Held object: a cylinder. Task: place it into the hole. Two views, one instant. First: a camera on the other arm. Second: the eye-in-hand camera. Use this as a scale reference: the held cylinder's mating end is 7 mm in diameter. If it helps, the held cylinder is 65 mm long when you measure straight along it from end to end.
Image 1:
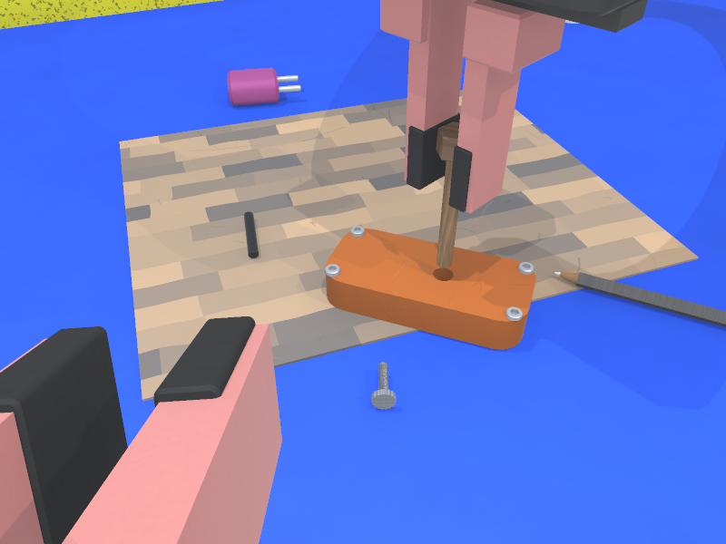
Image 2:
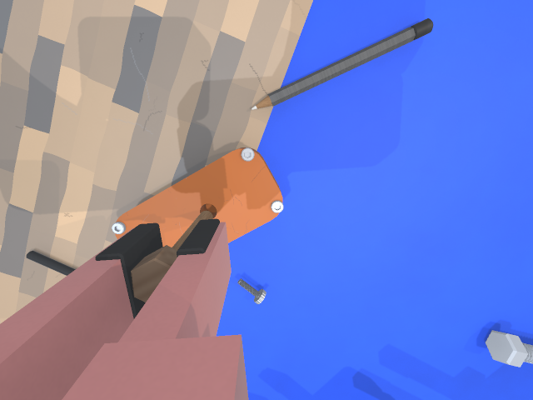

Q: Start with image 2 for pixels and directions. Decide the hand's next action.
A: It's lined up and straight, so guide it straight in.
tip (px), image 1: (444, 263)
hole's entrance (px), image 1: (443, 274)
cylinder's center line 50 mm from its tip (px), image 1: (454, 165)
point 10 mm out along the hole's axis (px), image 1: (445, 257)
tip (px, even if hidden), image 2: (206, 216)
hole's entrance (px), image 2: (208, 211)
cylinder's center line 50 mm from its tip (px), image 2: (174, 260)
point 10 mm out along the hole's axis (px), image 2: (204, 217)
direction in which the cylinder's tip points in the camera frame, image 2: [-0.01, -0.23, 0.97]
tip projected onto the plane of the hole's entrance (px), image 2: (209, 213)
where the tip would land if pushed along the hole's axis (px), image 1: (442, 275)
